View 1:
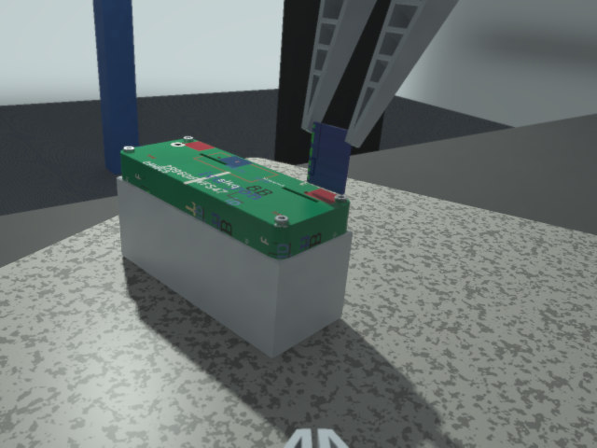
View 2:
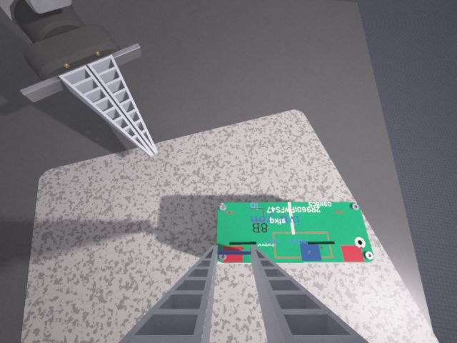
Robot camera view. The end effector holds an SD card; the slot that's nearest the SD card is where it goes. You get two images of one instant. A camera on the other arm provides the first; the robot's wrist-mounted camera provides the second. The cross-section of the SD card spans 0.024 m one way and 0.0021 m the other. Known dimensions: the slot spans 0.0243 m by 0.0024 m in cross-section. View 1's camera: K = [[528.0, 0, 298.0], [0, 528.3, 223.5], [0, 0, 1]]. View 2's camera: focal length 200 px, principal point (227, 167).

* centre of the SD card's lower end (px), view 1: (325, 188)
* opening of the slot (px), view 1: (300, 194)
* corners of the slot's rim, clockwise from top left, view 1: (281, 188), (285, 187), (319, 201), (316, 202)
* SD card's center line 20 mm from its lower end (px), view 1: (329, 150)
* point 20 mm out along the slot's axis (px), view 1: (303, 157)
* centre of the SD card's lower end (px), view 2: (232, 252)
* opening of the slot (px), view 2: (242, 243)
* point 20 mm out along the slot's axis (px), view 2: (244, 240)
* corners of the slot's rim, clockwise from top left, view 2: (229, 241), (256, 241), (256, 244), (229, 244)
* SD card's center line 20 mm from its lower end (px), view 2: (233, 252)
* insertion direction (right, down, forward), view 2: [0.00, 0.43, 0.90]
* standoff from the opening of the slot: 4.6 mm
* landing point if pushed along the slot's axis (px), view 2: (232, 252)
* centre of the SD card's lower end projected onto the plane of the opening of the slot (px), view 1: (324, 196)

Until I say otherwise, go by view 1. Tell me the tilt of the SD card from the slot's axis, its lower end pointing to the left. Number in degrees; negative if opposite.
1

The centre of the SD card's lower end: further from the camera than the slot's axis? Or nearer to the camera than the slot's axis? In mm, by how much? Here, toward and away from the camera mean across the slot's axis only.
0.1 mm nearer

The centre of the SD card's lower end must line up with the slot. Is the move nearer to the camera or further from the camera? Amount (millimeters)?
0.1 mm further

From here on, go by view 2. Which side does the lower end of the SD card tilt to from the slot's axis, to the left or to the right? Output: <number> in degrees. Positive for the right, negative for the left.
-1
